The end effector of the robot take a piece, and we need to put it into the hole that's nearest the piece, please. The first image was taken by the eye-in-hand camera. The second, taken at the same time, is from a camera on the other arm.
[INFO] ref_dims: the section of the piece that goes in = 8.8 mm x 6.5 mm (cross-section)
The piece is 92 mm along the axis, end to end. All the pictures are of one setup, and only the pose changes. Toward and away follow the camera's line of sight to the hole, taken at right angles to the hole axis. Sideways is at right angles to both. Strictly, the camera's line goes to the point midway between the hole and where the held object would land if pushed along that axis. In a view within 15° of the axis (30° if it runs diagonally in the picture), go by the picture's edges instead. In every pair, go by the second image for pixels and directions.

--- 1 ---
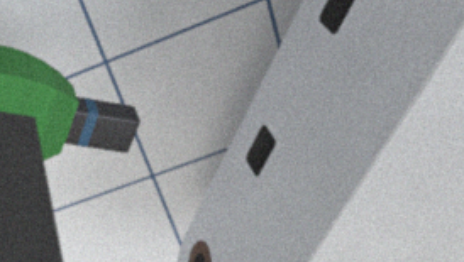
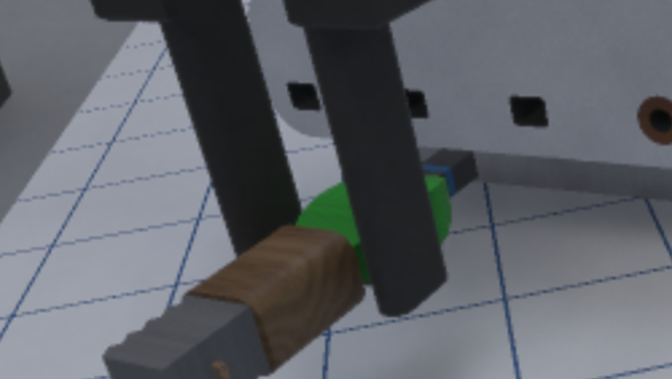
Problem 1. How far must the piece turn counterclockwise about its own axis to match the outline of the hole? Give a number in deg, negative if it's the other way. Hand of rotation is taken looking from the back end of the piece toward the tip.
0
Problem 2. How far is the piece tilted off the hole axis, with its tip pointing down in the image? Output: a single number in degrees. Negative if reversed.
0
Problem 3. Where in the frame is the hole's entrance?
[528, 111]
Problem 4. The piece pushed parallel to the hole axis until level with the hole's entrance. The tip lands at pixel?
[528, 111]
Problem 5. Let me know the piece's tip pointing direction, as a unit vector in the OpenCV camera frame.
[0.45, -0.49, 0.75]
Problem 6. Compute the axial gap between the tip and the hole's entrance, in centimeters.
2.94 cm

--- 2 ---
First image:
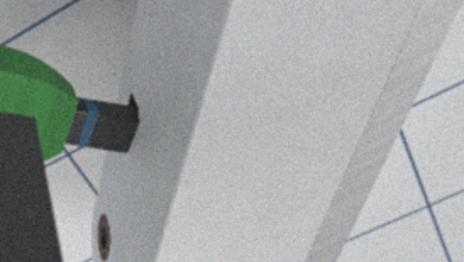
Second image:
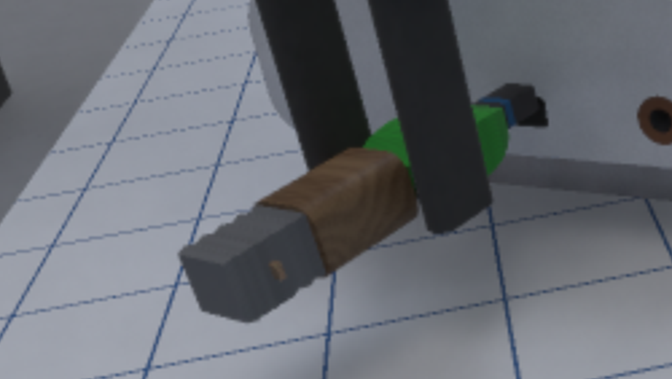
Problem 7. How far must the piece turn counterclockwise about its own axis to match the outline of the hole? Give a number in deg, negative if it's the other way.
-3
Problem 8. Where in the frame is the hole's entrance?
[528, 111]
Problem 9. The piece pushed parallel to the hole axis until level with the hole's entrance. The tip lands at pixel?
[525, 94]
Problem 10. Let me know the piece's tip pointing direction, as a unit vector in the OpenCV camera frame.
[0.56, -0.50, 0.66]
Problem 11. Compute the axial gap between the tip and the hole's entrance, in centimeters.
0.11 cm

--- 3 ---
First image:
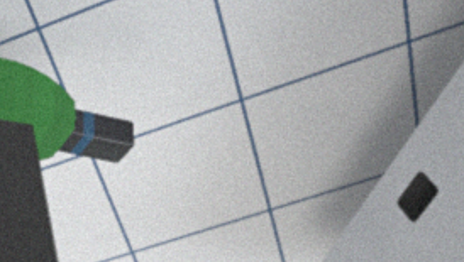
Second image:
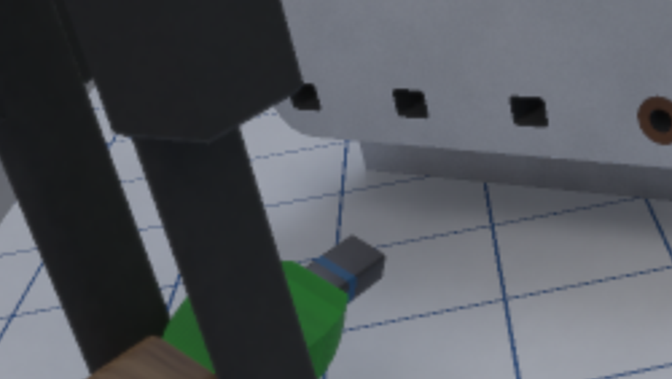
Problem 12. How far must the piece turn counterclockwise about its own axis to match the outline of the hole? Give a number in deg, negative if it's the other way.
25
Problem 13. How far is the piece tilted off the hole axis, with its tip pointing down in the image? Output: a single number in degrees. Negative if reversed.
1
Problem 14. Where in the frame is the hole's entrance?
[528, 111]
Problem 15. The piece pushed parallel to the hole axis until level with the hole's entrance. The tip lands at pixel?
[538, 125]
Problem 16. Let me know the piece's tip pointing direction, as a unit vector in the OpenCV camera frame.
[0.47, -0.49, 0.73]
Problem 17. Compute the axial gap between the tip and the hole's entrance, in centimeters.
6.65 cm

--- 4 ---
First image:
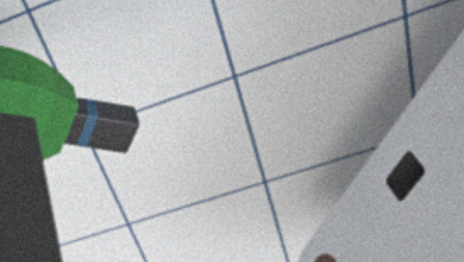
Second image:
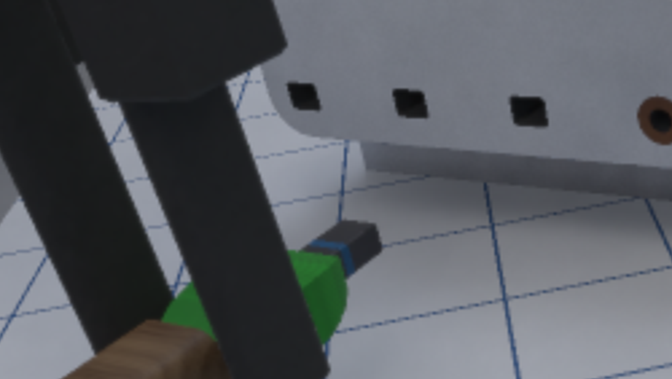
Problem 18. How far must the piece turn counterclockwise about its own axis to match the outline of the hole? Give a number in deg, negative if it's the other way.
0
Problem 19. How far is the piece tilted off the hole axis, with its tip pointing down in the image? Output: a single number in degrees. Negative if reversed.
0
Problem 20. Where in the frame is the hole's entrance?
[528, 111]
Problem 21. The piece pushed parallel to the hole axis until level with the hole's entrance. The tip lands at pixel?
[527, 113]
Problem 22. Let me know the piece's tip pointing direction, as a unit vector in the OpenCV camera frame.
[0.45, -0.49, 0.75]
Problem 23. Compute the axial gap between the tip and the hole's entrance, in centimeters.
6.36 cm

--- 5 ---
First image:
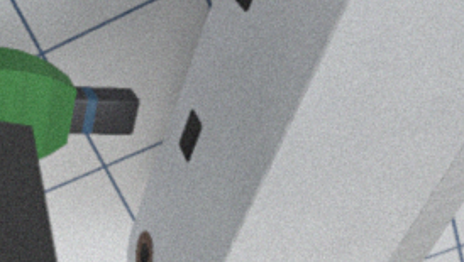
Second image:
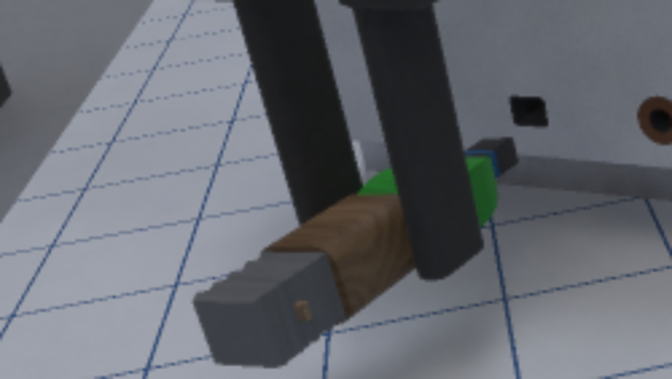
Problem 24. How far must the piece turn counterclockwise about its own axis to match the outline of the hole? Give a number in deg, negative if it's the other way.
-5
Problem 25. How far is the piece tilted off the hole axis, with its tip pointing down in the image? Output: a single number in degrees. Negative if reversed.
2
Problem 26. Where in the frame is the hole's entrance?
[528, 111]
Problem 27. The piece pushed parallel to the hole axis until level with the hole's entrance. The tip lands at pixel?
[526, 130]
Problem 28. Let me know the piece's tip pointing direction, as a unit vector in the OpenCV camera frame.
[0.41, -0.44, 0.80]
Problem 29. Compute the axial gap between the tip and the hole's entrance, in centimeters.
1.19 cm
